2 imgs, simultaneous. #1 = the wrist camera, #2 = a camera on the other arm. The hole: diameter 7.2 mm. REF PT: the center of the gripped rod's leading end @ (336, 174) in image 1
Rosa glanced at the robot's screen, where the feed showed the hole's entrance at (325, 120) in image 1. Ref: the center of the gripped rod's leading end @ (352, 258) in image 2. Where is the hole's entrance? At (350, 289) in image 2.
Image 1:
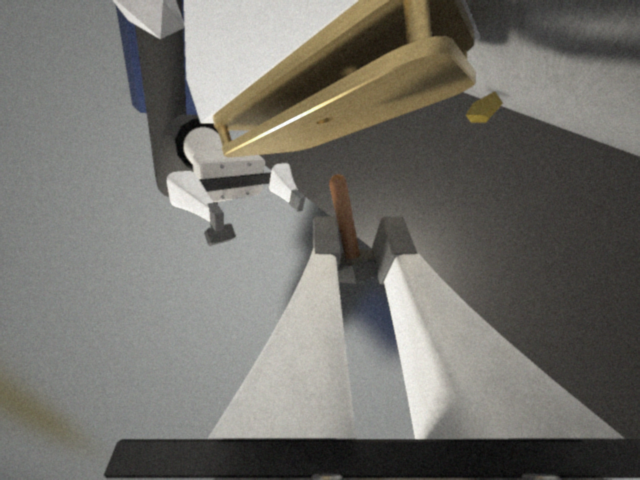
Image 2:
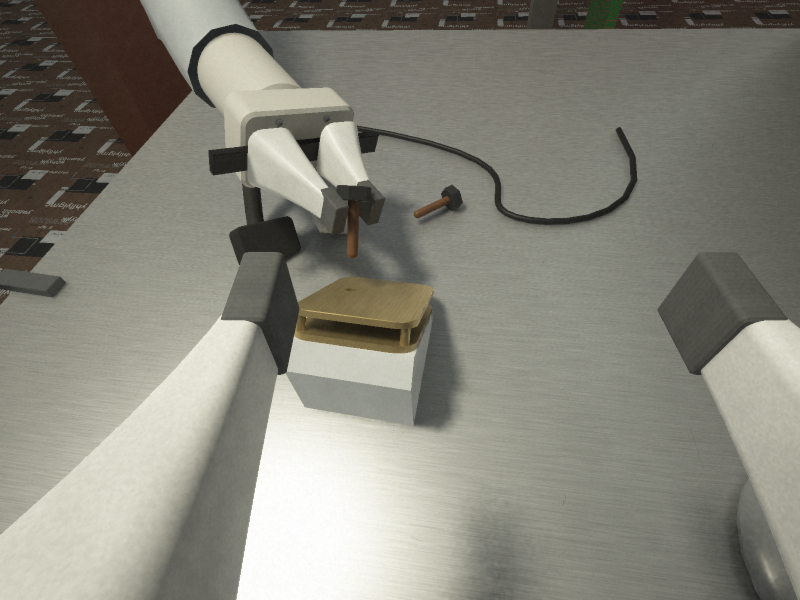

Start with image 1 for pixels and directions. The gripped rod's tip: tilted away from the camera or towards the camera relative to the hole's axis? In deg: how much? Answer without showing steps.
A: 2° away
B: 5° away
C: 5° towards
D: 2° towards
A

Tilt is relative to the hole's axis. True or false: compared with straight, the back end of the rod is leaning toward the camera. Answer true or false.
true
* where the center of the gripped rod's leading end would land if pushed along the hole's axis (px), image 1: (325, 120)
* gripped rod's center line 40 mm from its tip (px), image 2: (354, 191)
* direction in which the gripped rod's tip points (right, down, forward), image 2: [-0.05, 0.98, 0.22]
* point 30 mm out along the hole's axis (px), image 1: (340, 199)

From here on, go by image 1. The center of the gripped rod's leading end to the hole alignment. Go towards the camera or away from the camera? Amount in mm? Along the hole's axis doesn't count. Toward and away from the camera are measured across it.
0 mm
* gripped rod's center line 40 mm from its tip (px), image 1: (354, 267)
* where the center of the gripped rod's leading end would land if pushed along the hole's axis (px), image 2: (350, 289)

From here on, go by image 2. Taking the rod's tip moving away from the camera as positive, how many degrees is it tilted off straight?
-2°
